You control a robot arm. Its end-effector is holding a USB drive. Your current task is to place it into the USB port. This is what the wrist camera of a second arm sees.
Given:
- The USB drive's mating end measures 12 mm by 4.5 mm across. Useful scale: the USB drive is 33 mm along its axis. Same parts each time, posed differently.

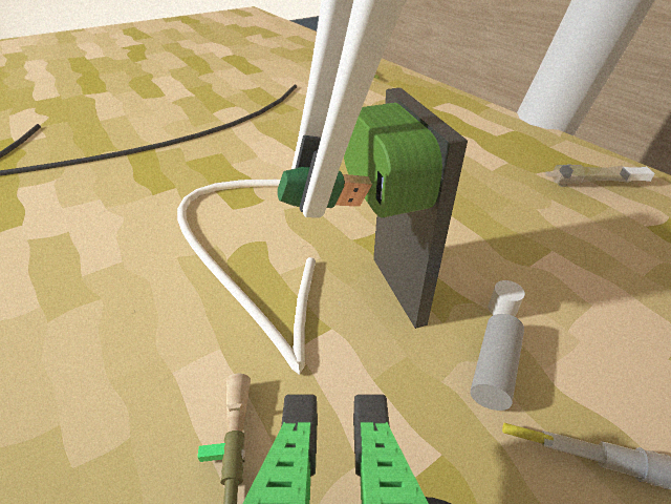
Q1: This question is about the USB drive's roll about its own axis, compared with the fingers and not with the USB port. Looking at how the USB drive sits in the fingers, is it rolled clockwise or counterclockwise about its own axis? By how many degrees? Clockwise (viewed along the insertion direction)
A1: 13° clockwise
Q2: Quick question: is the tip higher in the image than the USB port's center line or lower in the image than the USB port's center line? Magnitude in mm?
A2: 0.3 mm lower
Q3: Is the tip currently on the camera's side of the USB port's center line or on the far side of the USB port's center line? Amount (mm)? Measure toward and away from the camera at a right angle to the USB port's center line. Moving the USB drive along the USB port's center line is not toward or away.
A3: 4.2 mm to the far side
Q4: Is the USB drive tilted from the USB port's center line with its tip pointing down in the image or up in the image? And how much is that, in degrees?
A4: 13° down
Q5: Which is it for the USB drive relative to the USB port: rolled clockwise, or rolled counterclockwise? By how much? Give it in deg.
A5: 13° clockwise
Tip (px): (364,191)
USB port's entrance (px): (379,188)
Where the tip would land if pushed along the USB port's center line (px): (375,189)

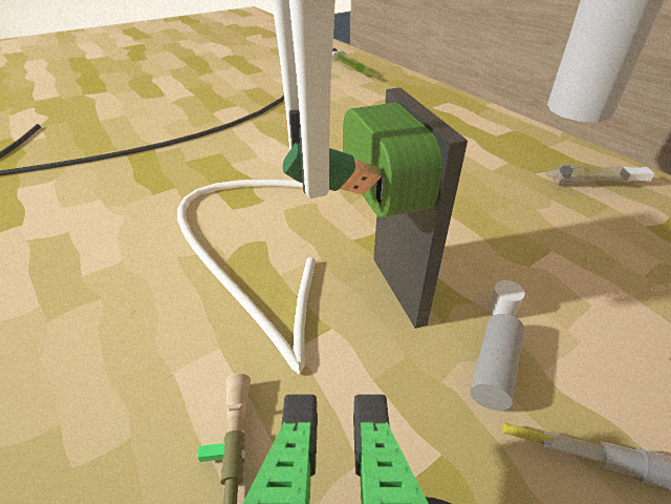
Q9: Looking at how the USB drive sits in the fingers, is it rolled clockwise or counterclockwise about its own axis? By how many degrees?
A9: 23° clockwise
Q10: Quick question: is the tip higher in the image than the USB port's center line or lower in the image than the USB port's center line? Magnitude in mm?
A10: 3.0 mm higher
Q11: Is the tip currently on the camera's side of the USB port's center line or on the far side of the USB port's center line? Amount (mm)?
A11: 2.2 mm to the camera's side
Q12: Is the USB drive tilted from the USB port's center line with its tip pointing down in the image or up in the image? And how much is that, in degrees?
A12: 21° down
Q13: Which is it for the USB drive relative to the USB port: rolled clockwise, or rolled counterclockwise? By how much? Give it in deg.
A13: 23° clockwise
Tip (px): (371,181)
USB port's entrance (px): (379,188)
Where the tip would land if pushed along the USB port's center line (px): (380,179)

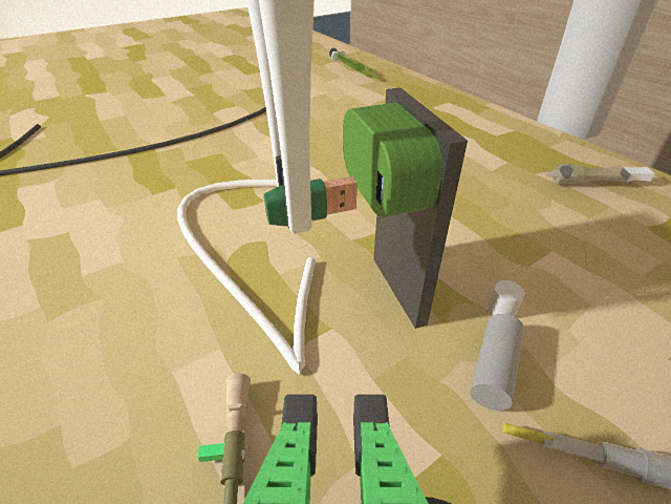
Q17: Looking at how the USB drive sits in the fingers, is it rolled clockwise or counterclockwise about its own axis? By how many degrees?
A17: 0°
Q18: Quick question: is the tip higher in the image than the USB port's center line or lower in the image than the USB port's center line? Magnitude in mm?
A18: 0.0 mm
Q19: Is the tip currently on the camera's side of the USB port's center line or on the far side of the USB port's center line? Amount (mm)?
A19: 0.0 mm
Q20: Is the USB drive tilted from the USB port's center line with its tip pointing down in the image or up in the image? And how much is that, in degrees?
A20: 0°
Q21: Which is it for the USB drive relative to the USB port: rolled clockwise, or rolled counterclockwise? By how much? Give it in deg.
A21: 0°
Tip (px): (354,192)
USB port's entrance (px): (379,188)
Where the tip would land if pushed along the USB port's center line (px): (379,188)

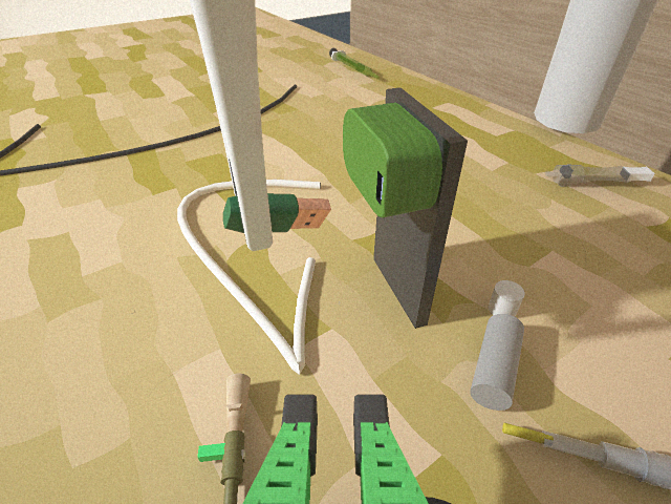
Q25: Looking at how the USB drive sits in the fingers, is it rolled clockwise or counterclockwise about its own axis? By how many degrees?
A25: 21° clockwise
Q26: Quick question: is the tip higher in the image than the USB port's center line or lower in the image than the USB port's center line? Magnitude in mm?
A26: 5.3 mm lower
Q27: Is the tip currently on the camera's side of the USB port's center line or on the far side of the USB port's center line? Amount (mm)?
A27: 8.6 mm to the camera's side
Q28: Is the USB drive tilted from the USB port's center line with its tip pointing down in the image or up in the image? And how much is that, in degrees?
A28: 11° down
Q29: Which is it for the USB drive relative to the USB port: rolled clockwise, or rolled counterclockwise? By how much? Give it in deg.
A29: 23° clockwise
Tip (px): (323,214)
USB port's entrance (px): (379,188)
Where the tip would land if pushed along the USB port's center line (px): (390,200)

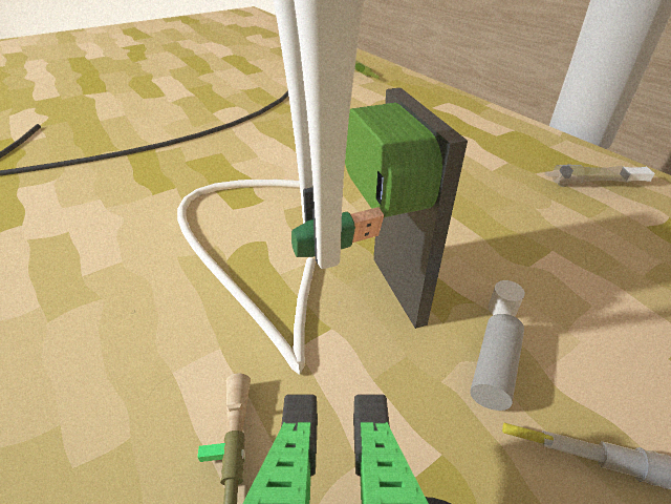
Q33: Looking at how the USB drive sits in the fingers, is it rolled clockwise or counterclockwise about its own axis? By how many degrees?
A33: 14° clockwise
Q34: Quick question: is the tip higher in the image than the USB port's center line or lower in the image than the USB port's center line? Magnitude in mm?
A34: 12.2 mm lower
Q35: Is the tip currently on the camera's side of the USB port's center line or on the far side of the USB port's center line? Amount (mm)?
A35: 1.8 mm to the camera's side
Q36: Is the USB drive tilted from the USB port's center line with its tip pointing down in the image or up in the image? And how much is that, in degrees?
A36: 2° up
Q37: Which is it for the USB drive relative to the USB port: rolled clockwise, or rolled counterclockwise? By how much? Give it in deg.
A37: 14° clockwise
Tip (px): (379,221)
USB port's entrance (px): (379,188)
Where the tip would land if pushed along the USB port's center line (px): (387,219)

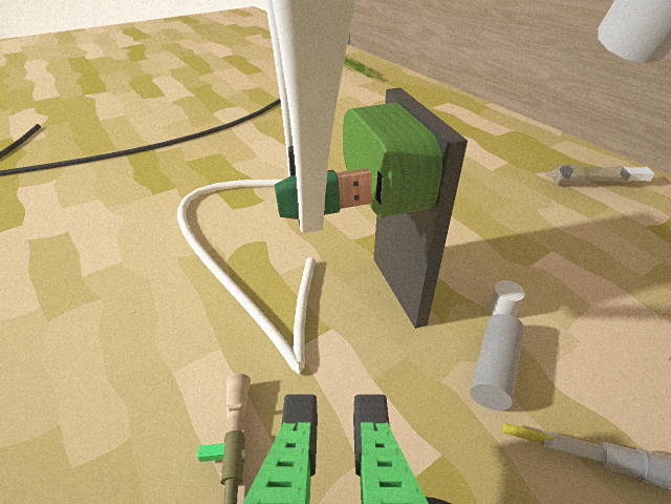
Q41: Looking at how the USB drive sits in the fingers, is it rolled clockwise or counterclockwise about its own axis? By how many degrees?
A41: 30° counterclockwise
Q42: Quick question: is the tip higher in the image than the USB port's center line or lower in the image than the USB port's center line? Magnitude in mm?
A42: 1.5 mm higher
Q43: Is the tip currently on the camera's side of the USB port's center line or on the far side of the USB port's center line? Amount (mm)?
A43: 8.0 mm to the camera's side
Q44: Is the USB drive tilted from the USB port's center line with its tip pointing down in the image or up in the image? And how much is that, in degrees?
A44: 1° down
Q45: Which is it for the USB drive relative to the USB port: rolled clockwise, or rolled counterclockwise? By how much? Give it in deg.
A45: 10° counterclockwise
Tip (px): (370,185)
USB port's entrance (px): (379,188)
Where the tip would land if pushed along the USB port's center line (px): (386,182)

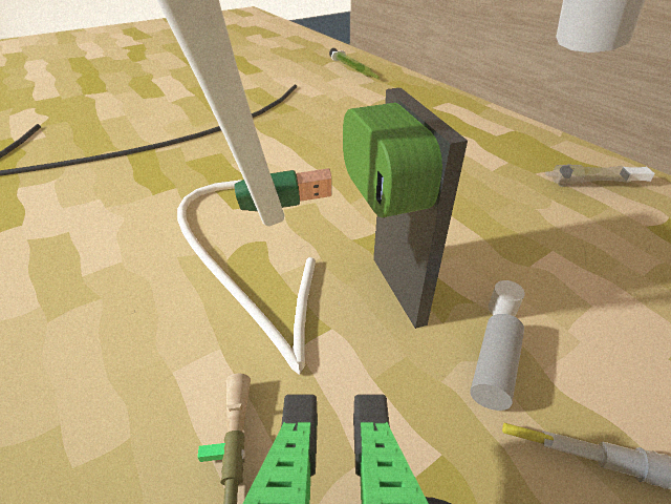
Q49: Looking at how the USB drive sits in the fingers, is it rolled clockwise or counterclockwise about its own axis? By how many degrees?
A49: 22° clockwise
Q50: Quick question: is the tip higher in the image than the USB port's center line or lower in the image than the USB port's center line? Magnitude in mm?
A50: 5.2 mm higher
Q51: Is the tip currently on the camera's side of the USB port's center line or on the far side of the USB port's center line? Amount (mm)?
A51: 2.7 mm to the camera's side
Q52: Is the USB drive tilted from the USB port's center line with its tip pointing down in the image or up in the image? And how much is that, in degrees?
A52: 1° down
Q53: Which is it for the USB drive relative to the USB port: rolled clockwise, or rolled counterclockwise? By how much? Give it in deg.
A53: 25° clockwise
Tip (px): (330,182)
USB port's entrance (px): (379,188)
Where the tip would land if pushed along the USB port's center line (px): (379,173)

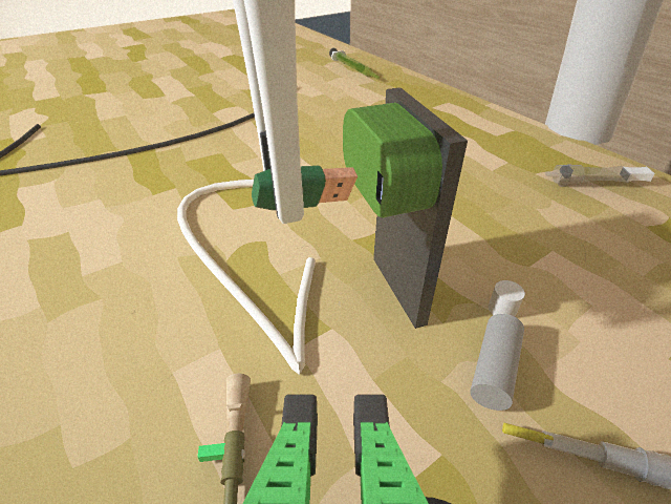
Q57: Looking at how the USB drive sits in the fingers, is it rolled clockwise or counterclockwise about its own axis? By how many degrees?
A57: 21° clockwise
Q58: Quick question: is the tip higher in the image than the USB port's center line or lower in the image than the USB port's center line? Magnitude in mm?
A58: 3.3 mm higher
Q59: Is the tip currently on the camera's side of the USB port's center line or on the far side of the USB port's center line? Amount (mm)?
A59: 10.8 mm to the camera's side
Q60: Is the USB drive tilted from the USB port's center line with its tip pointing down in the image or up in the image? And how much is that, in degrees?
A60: 5° down
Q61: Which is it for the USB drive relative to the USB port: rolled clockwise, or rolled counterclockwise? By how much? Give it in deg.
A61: 17° clockwise
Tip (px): (350,184)
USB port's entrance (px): (379,188)
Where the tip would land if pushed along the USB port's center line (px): (388,177)
